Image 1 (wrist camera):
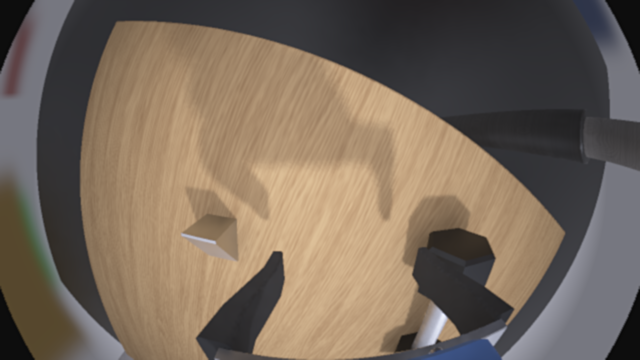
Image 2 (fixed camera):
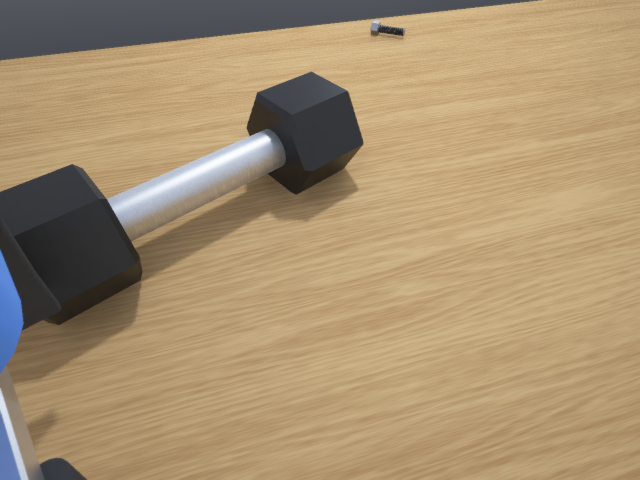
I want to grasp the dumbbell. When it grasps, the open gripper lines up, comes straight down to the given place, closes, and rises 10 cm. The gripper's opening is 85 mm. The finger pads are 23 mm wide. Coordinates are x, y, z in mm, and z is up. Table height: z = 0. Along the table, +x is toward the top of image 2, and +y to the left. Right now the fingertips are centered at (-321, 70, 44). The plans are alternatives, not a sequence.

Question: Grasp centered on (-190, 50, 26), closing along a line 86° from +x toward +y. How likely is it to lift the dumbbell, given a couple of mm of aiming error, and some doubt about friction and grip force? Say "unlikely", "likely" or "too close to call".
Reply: unlikely

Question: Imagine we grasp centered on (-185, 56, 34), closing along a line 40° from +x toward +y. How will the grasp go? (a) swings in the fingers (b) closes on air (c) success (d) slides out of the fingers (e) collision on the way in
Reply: d

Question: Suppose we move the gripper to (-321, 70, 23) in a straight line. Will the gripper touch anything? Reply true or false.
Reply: false

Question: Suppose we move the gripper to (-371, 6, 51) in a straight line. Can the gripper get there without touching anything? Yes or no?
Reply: Yes

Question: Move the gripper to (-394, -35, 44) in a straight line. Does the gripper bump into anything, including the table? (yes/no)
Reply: no
